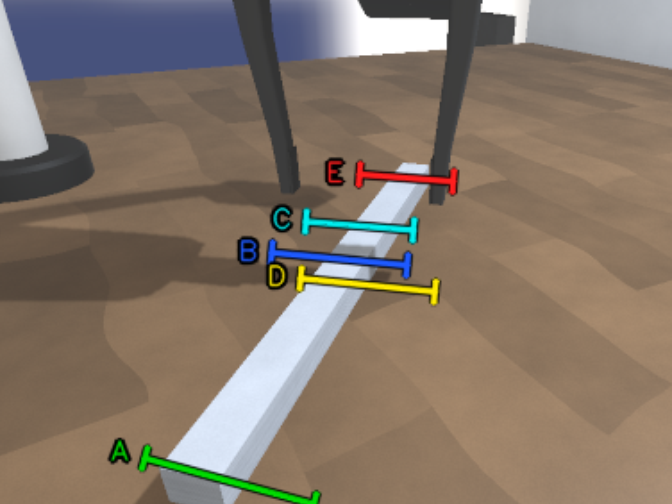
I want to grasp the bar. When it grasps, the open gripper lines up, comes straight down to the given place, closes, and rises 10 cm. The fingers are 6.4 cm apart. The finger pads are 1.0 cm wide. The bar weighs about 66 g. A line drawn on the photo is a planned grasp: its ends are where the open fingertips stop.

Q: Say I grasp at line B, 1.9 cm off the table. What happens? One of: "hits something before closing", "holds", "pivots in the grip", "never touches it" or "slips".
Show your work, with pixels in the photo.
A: Open fingertips: [271, 252] and [407, 265]
Way in: clear.
Between the pads: nothing. They close 0.5 cm short of it.
Answer: never touches it
